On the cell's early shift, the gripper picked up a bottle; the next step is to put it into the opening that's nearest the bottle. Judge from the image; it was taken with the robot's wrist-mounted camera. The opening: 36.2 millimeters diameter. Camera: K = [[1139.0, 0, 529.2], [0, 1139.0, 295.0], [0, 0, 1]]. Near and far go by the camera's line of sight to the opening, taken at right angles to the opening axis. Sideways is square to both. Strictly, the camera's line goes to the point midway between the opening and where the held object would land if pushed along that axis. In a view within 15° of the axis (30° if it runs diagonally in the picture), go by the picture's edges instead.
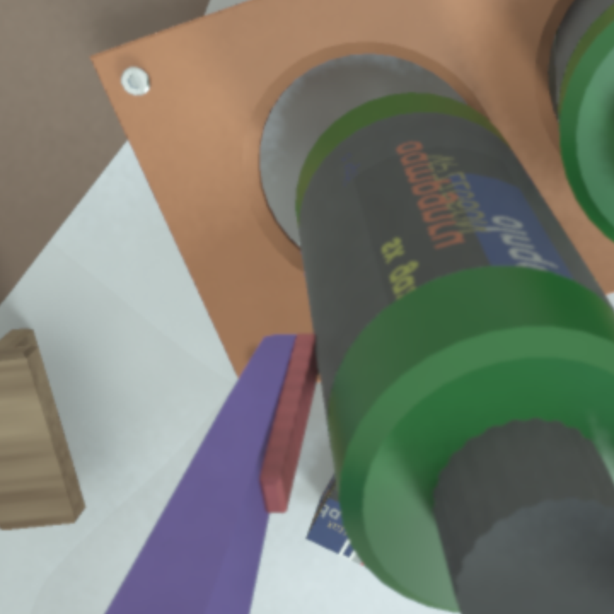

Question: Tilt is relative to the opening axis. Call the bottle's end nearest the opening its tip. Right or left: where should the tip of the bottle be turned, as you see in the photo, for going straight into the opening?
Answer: right

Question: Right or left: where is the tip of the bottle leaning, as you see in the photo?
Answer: left

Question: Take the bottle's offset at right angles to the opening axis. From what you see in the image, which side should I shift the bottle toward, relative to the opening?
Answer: The left
